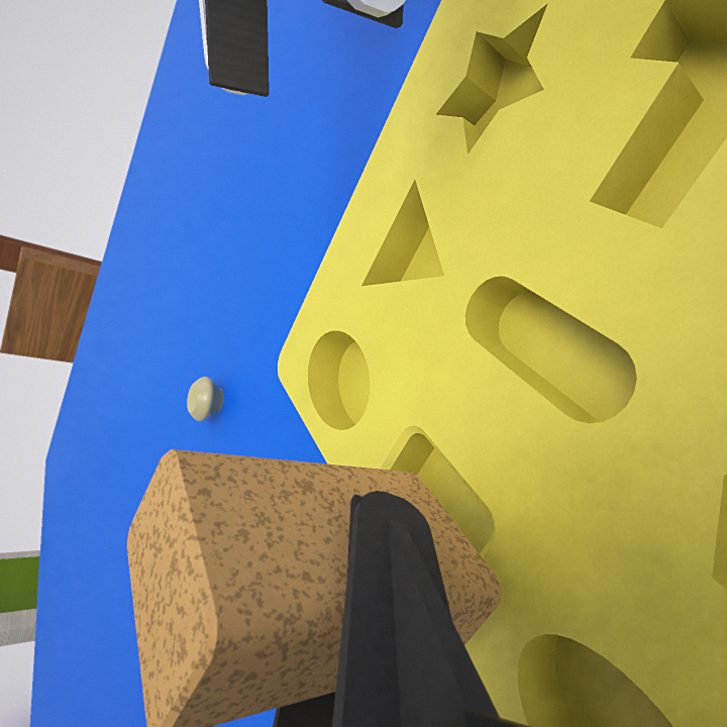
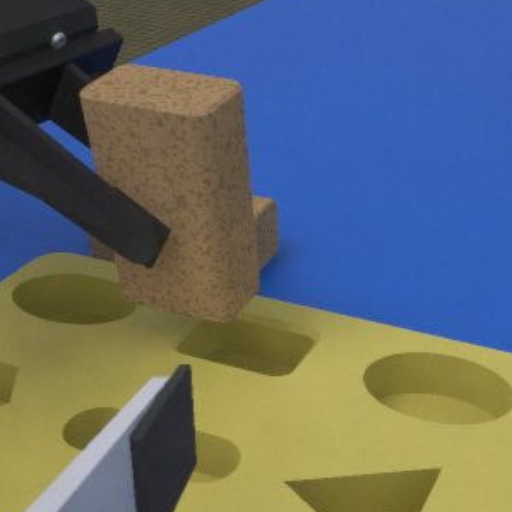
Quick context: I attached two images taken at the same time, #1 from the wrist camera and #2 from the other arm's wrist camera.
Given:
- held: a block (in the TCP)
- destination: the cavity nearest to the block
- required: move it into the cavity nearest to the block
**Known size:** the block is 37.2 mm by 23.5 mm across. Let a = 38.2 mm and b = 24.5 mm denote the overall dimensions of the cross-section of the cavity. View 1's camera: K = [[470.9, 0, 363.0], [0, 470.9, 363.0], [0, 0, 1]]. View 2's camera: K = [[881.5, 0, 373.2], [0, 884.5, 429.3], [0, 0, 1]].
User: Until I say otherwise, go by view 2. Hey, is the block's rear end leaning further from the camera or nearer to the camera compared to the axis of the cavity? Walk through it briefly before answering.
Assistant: Tip at (192, 293)
50 mm back along its center line: (168, 131)
If it were straight, that would be at (172, 127)
The difference has a component of 3.4 px nearer to the camera
At about 1.38 px/mm, that's 3.4 / 1.38 = 2.5 mm
Its rear end leans asin(2.5 / 50) = 3° that way, so its tip points further from the camera
=> Nearer
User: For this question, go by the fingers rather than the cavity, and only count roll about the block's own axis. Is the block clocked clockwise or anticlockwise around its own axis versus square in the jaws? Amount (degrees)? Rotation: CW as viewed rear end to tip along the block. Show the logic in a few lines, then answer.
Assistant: Across its tip, its midline runs from (141, 281) to (245, 305)
Square in the fingers, that would run from (141, 281) to (245, 305)
So it's rolled about 0°
=> 0 degrees
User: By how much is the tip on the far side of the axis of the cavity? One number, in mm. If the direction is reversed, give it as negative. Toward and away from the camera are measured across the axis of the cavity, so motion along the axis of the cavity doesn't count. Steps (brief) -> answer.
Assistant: View 2: tip at (192, 293), cavity at (245, 339)
View 1: tip at (429, 557), cavity at (426, 504)
Let g be the gap along the axis, d the offset away from view 2's camera, and s the offset to the right in view 2
s ≈ -14.5 mm
In view 2 it looks 14.9 mm out along the axis: 0.84 g + 0.54 d + 0.02 s = 14.9
In view 1 it looks 11.9 mm across the axis (down is positive): 0.96 d - 0.27 s = 11.9
Solving: g = 12.7 mm, d = 8.3 mm
=> 8.3
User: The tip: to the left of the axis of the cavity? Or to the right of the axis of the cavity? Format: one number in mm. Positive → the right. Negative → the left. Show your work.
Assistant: Tip at (192, 293), cavity at (245, 339)
Gap along the axis ≈ 12.6 mm
Pushed straight in, it lands at (196, 328)
Its miss has a component of 47.6 px to the left
Scale that way ≈ 3.29 px/mm
Offset = 47.6 / 3.29 = 14.5 mm
=> -14.5
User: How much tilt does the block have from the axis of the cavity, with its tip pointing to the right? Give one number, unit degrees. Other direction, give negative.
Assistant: 1
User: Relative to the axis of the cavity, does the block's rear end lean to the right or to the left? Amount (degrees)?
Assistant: Left, 1 degree
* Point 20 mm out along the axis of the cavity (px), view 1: (371, 505)
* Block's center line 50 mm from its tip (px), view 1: (231, 571)
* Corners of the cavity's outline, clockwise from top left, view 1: (411, 425), (495, 527), (443, 594), (374, 486)
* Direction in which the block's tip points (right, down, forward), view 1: [0.75, 0.21, 0.62]
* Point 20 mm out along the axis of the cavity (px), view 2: (240, 281)
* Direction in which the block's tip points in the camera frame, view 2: [-0.01, 0.74, 0.67]
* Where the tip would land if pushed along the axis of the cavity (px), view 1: (463, 552)
